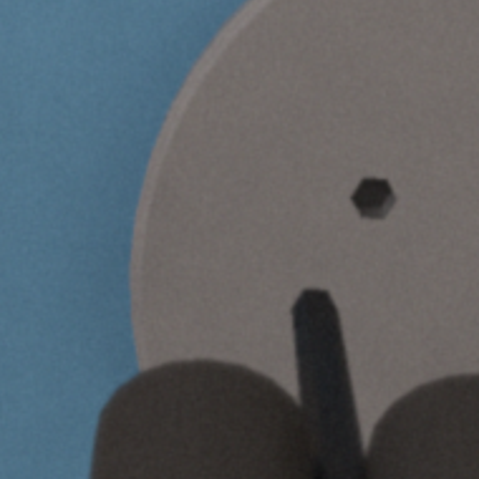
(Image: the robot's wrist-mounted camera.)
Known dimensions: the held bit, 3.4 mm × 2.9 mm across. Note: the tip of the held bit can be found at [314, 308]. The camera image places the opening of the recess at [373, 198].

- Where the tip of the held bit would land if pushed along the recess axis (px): [306, 250]
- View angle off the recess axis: 13°

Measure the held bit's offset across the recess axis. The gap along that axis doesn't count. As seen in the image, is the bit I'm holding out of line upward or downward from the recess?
downward

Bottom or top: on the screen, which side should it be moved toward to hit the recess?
top
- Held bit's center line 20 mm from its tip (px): [326, 398]
